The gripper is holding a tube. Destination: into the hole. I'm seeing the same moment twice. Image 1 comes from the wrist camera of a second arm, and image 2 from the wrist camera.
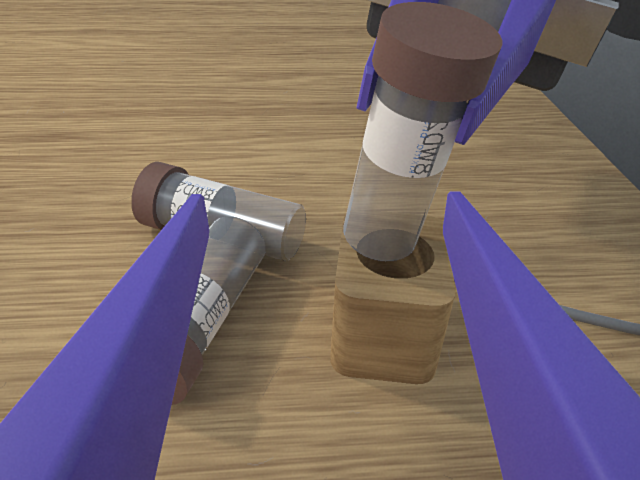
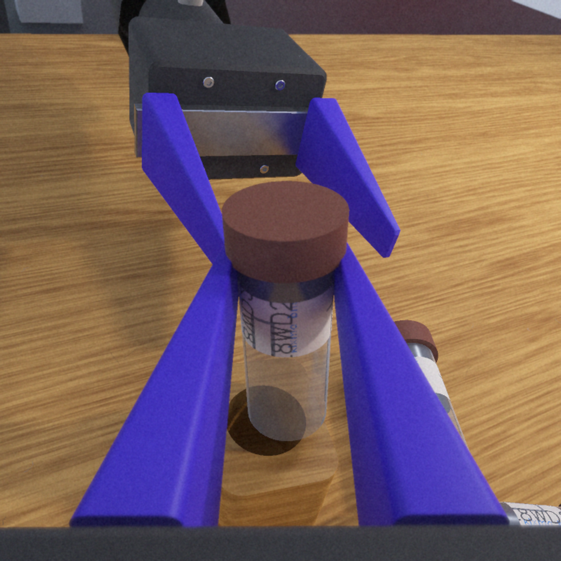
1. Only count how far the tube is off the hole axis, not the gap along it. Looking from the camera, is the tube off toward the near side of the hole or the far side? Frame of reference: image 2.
Far side

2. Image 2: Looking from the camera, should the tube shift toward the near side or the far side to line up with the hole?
Near side

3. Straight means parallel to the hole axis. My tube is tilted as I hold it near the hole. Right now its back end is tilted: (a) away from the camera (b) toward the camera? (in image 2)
a

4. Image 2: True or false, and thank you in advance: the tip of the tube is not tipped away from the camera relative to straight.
True

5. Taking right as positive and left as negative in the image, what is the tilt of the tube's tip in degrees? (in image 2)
9.1°

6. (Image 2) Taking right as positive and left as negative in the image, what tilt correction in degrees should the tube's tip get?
-9.1°

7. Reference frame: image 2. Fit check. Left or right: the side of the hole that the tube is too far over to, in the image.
Right

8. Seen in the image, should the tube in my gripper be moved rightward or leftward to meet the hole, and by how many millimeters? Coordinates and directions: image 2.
Leftward, 6 mm
